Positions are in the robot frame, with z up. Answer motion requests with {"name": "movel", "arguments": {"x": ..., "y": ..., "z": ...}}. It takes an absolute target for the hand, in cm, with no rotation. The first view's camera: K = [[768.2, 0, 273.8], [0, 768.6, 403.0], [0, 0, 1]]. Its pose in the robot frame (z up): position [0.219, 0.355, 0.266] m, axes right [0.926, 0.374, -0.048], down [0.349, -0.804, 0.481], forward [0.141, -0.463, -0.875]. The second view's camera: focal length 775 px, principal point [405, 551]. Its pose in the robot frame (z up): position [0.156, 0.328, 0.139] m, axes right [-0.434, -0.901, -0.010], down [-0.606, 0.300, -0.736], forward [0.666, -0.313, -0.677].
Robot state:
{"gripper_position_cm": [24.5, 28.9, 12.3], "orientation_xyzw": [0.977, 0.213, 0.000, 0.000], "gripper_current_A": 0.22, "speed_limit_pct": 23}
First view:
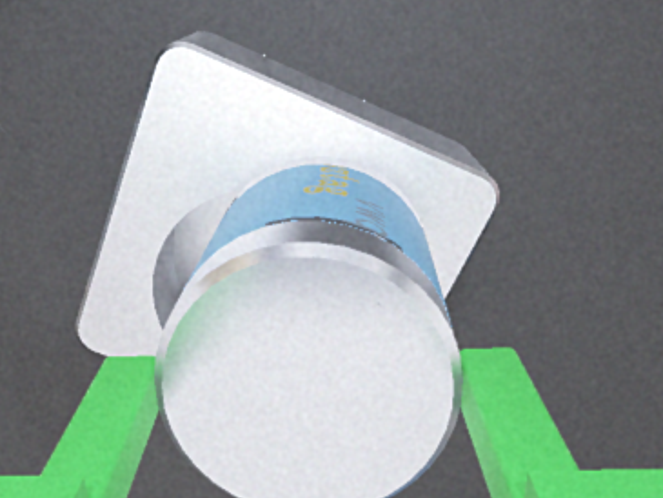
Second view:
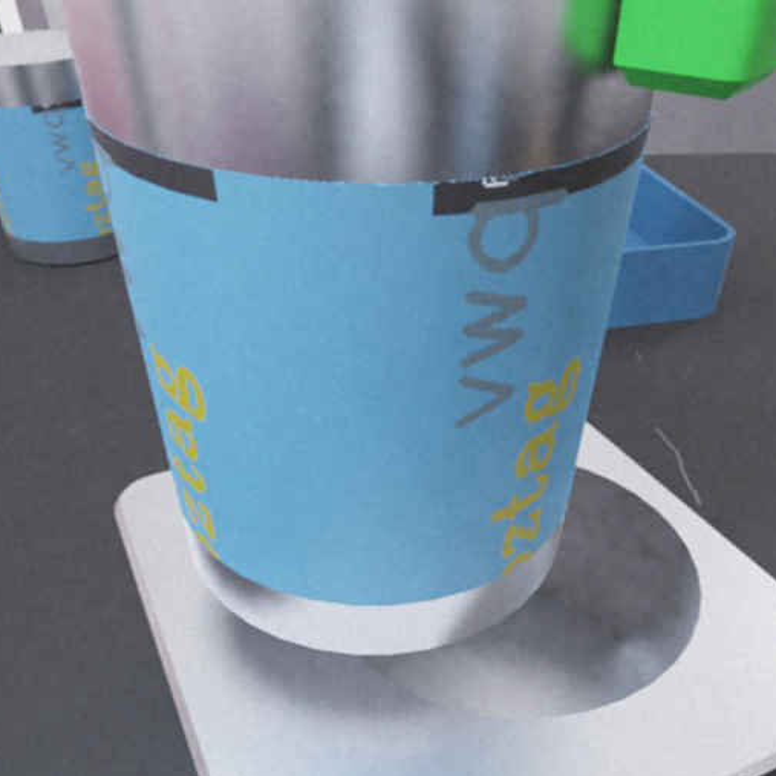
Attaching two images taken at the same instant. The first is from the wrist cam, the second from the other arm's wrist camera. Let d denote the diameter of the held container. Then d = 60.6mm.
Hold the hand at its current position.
{"name": "movel", "arguments": {"x": 24.5, "y": 28.9, "z": 12.3}}
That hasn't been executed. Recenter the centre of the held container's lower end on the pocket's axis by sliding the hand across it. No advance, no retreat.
{"name": "movel", "arguments": {"x": 23.3, "y": 27.0, "z": 12.3}}
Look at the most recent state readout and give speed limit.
23%
